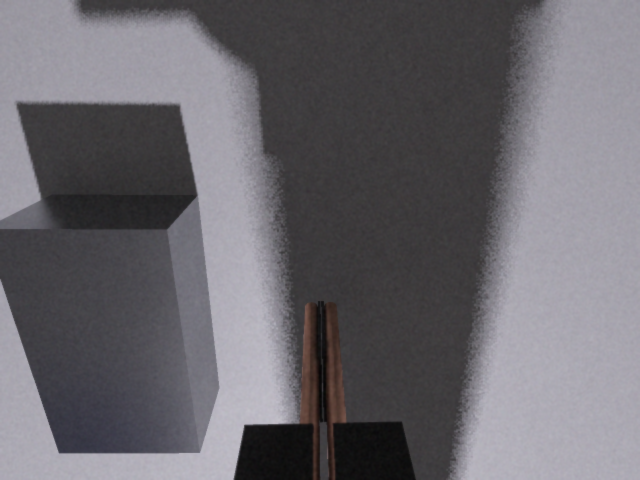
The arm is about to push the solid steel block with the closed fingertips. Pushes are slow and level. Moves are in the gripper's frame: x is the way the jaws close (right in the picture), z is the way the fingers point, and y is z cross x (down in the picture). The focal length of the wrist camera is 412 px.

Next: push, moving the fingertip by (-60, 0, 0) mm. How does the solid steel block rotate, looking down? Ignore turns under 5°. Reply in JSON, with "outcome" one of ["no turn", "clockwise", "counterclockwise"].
{"outcome": "no turn"}

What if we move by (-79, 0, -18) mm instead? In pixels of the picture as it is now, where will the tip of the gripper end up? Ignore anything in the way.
(38, 375)

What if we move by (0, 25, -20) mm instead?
(323, 442)

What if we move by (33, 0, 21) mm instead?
(409, 295)
